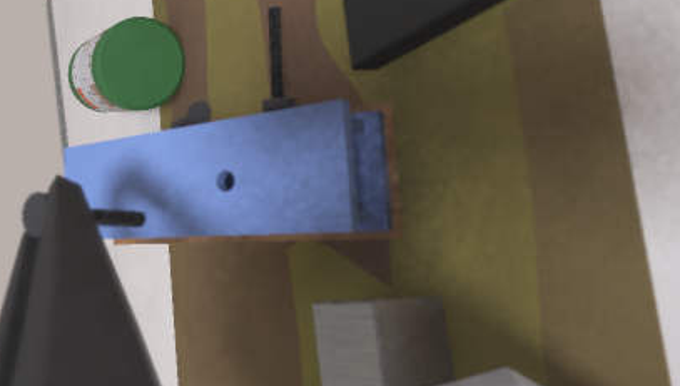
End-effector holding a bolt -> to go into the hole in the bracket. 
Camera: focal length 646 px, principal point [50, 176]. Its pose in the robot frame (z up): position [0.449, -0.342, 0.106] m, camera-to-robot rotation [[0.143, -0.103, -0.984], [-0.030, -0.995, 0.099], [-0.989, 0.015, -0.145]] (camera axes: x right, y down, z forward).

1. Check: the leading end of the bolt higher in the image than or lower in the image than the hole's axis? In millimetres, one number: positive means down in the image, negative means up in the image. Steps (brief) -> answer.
Tip at [140, 219], hole at [225, 181]
Gap along the axis ≈ 19.5 mm
Pushed straight in, it lands at [187, 219]
Its miss has a component of 39.4 px down in the image
Scale that way ≈ 3.87 px/mm
Offset = 39.4 / 3.87 = 10.2 mm
Answer: 10.2
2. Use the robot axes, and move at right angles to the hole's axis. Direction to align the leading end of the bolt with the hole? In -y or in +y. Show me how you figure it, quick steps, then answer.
Move down in the image ≈ -10.2 mm, along [-0.08, -1.00, 0.06]
Move away from the camera ≈ -11.2 mm, along [-0.81, 0.10, 0.57]
y: -10.2 × -1.0 + -11.2 × 0.1 = 9.1 mm
Answer: +y
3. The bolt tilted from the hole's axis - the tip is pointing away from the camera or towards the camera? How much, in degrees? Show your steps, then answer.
Tip at [140, 219]
30 mm back along its center line: [45, 215]
If it were straight, that would be at [51, 219]
The difference has a component of 6.0 px away from the camera
At about 3.22 px/mm, that's 6.0 / 3.22 = 1.9 mm
Its tail end leans asin(1.9 / 30) = 4° that way, so its tip points towards the camera
Answer: 4° towards
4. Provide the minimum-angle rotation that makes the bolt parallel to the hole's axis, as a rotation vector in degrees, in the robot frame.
[1, 3, -1]
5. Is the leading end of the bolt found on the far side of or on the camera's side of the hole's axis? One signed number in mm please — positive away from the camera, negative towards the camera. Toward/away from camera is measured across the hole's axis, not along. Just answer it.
11.2
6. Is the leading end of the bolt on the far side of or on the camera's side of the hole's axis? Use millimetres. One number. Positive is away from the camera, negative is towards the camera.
11.2
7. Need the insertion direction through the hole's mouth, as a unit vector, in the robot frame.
[-0.58, 0.00, -0.82]
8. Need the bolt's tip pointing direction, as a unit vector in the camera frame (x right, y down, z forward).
[0.77, 0.07, 0.64]
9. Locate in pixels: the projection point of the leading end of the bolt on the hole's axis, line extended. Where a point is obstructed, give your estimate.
[179, 177]
